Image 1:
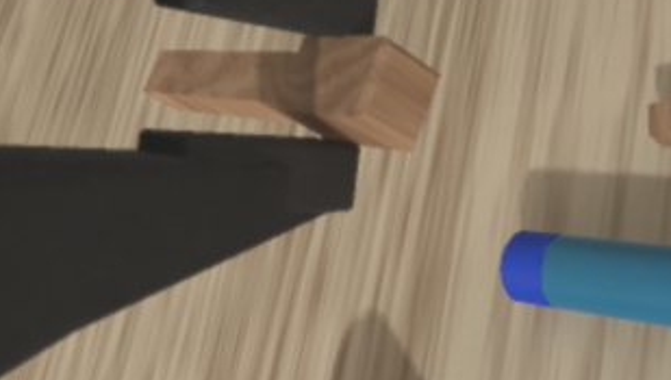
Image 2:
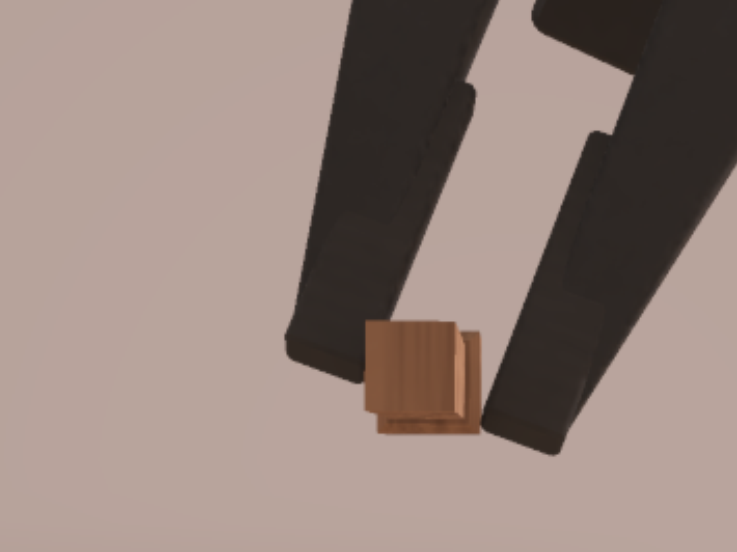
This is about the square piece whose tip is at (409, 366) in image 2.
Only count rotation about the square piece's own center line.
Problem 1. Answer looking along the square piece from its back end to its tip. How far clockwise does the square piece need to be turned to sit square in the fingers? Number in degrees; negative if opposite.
-20
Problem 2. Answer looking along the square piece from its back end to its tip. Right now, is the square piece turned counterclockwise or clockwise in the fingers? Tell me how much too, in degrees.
20 deg clockwise
